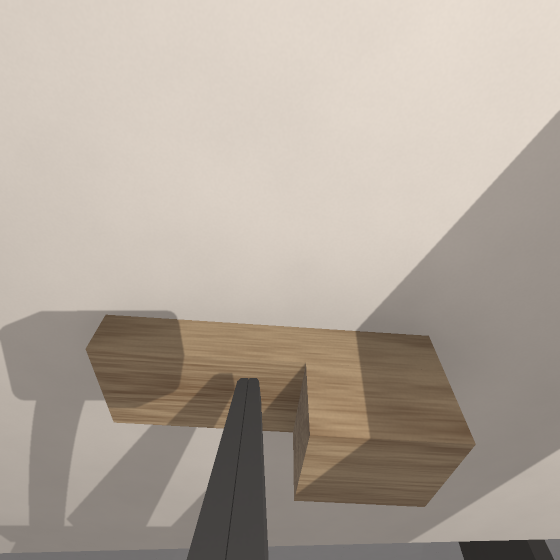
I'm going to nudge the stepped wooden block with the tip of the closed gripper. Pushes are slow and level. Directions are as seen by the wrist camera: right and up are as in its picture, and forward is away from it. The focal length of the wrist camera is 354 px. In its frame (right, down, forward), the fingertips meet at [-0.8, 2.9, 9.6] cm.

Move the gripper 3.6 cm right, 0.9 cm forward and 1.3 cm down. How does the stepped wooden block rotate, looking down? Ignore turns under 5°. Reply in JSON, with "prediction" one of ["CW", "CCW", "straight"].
{"prediction": "CW"}
